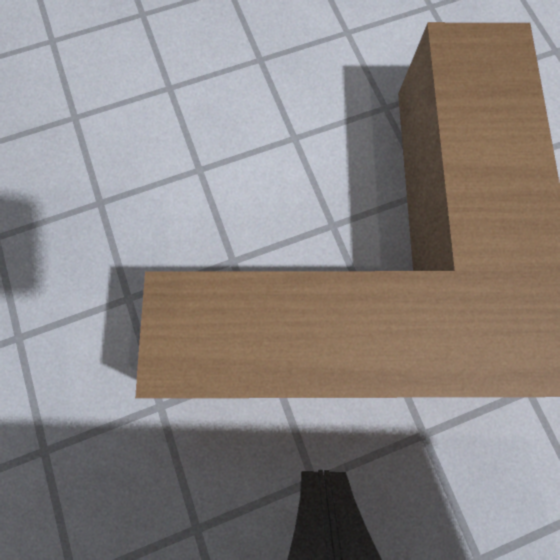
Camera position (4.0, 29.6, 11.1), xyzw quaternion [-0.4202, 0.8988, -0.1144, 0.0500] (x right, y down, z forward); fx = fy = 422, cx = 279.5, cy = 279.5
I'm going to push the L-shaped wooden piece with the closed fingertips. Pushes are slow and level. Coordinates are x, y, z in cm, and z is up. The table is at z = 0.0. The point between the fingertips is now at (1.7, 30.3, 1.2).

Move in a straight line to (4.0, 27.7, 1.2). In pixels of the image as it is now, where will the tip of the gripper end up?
(339, 338)

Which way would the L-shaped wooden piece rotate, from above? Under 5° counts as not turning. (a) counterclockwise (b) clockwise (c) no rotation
b

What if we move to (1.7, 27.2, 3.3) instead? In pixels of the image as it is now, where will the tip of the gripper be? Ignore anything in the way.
(462, 404)
